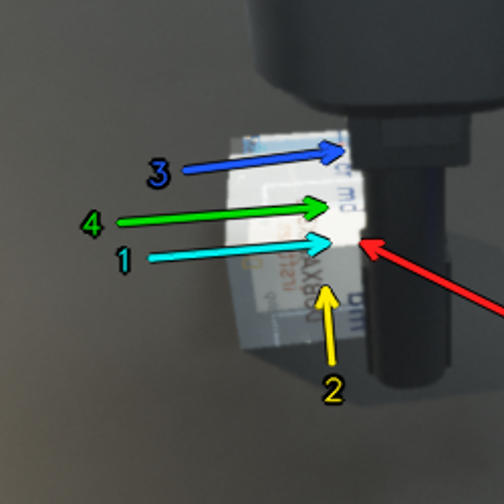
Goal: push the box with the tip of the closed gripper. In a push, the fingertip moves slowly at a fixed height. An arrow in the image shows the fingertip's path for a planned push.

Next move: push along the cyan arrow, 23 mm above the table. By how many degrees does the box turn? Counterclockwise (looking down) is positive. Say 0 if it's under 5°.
25
